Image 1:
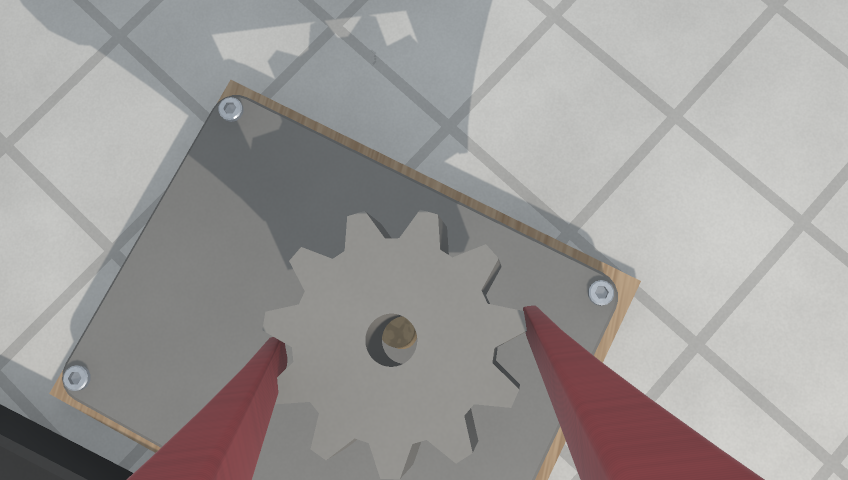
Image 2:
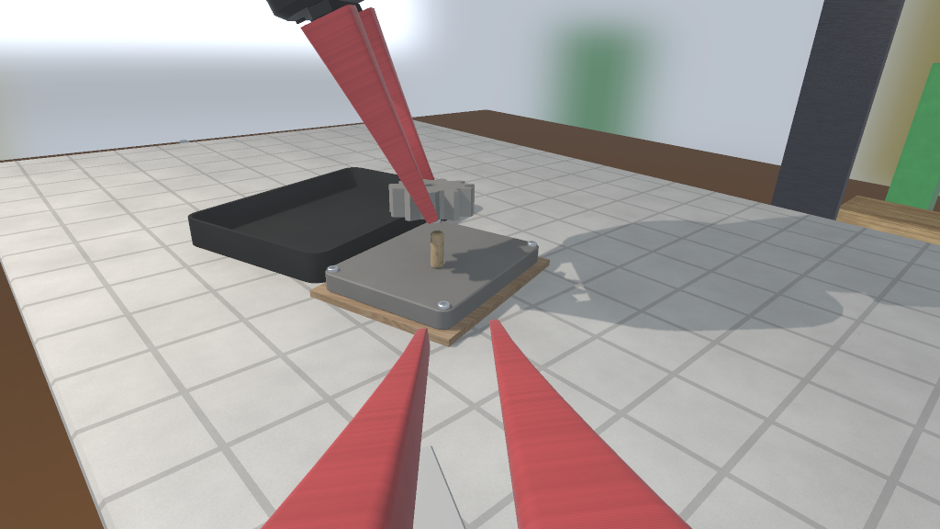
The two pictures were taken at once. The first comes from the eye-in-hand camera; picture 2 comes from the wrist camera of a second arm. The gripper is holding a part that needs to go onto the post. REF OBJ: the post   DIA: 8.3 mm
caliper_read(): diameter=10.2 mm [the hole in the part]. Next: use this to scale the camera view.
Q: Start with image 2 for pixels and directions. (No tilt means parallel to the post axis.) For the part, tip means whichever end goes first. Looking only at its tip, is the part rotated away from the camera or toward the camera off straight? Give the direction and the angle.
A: Toward the camera, 6°
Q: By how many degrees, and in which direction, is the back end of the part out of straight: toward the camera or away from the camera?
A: 6°, away from the camera
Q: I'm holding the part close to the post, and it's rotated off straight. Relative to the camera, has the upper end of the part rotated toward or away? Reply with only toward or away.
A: away
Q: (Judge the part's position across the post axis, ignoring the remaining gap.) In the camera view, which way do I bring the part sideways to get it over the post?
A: To the right
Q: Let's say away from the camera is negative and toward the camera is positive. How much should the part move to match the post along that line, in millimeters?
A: -2.4 mm
